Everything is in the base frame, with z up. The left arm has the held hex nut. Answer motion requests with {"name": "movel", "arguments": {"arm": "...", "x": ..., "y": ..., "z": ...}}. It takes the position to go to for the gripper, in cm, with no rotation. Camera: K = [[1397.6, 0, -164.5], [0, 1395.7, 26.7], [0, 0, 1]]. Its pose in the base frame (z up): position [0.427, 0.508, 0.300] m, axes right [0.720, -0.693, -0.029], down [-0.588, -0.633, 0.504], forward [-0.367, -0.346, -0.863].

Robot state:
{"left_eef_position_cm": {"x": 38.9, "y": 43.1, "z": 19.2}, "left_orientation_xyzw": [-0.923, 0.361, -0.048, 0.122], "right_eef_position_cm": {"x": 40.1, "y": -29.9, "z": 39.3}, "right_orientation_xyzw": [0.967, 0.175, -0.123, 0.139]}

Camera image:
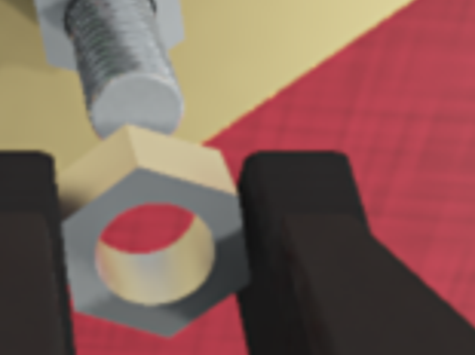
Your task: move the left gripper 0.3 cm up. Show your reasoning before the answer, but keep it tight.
Now at {"x": 38.9, "y": 43.1, "z": 19.2}
Move by {"x": 0.0, "y": 0.0, "z": 0.3}
x: 38.9 + 0.0 = 38.9
y: 43.1 + 0.0 = 43.1
z: 19.2 + 0.3 = 19.5
So: {"name": "movel", "arguments": {"arm": "left", "x": 38.9, "y": 43.1, "z": 19.5}}

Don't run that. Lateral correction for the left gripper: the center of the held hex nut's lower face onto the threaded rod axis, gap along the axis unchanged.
{"name": "movel", "arguments": {"arm": "left", "x": 39.2, "y": 43.2, "z": 19.2}}
